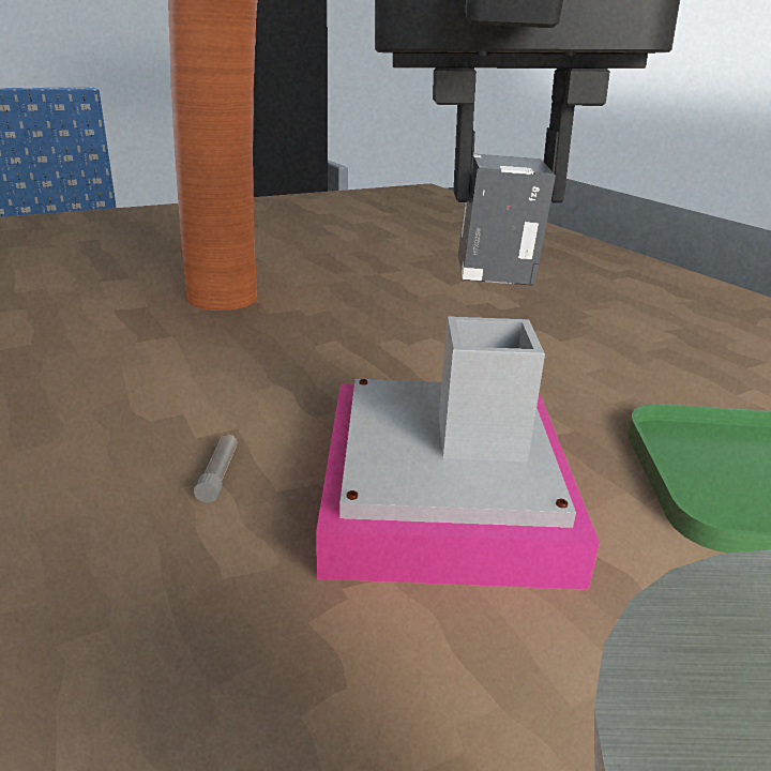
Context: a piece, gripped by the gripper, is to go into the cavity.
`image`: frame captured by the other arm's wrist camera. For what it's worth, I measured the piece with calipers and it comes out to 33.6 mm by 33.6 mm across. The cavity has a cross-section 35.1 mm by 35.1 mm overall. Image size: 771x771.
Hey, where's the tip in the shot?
x=494, y=271
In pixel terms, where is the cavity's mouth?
x=493, y=333
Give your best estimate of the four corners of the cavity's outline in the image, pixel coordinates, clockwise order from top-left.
x=456, y=319, x=522, y=322, x=534, y=349, x=461, y=346
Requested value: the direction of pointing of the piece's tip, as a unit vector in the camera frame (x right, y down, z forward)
[-0.07, 0.87, 0.49]
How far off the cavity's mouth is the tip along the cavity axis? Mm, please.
32.7 mm
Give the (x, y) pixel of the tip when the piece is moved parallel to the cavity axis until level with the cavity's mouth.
x=487, y=333
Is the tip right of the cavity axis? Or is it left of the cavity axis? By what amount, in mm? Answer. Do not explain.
2.9 mm left
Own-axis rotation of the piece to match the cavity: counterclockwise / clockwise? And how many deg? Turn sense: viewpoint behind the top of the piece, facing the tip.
1 degree counterclockwise
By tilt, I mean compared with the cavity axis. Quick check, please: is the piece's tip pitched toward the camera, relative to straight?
No
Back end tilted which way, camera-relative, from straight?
Toward the camera.
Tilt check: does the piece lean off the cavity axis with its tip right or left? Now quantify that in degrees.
2 degrees left
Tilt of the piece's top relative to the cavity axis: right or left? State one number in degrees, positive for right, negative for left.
+2
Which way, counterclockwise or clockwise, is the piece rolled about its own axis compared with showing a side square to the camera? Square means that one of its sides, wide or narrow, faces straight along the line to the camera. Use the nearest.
counterclockwise
